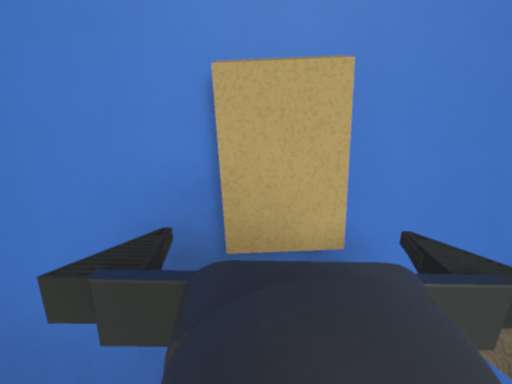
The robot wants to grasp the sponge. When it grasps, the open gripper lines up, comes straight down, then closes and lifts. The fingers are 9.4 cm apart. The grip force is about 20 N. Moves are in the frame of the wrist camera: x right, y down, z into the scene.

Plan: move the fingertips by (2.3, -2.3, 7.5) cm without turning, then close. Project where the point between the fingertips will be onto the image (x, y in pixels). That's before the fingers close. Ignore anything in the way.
(313, 183)

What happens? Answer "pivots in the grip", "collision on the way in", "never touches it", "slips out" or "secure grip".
collision on the way in

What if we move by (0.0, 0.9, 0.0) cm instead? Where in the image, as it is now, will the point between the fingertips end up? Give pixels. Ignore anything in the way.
(287, 257)

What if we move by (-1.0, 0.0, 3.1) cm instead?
(260, 228)
